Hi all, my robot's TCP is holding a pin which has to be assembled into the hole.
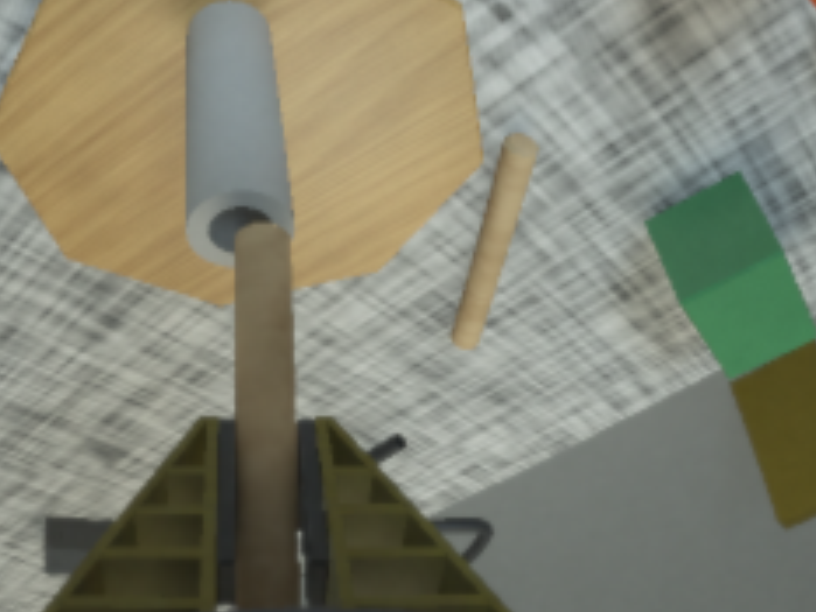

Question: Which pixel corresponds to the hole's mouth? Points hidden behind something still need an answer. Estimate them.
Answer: (240, 230)
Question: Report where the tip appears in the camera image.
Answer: (262, 232)
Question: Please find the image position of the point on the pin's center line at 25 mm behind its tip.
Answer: (265, 375)
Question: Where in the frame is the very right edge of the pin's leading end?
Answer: (281, 231)
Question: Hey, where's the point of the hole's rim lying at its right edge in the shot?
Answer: (273, 228)
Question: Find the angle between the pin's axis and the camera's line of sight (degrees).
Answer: 56
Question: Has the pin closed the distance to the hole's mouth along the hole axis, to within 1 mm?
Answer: yes
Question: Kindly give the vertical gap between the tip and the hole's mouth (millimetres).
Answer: 1
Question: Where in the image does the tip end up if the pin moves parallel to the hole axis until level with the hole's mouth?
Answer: (262, 228)
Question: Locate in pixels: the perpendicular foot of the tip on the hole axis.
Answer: (240, 234)
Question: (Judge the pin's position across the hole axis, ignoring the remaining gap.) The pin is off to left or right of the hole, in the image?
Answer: Right
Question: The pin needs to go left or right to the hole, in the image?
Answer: Left
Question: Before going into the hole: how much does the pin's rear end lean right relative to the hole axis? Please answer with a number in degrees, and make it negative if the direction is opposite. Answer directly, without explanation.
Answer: -3
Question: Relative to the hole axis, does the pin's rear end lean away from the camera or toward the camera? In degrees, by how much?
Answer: 11 degrees away
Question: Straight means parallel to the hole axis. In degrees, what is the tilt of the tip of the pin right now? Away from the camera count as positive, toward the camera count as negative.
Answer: -11°
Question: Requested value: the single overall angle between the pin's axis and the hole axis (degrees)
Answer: 11
